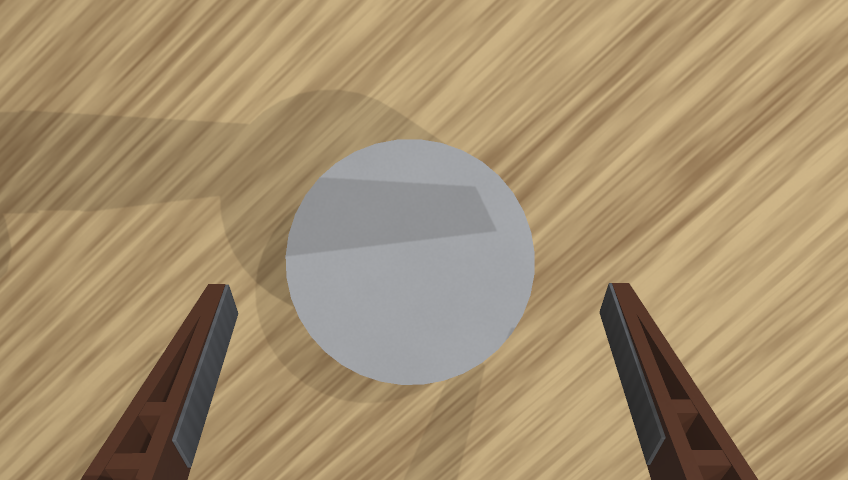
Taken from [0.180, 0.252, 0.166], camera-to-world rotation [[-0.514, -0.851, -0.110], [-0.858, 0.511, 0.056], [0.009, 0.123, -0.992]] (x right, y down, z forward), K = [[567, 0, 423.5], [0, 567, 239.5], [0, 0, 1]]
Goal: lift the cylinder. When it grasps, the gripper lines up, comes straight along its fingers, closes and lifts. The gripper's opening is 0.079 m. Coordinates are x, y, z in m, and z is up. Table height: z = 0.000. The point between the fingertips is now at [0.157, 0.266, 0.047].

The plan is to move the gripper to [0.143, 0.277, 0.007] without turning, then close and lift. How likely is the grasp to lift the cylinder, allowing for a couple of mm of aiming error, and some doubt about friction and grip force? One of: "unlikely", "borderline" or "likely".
borderline
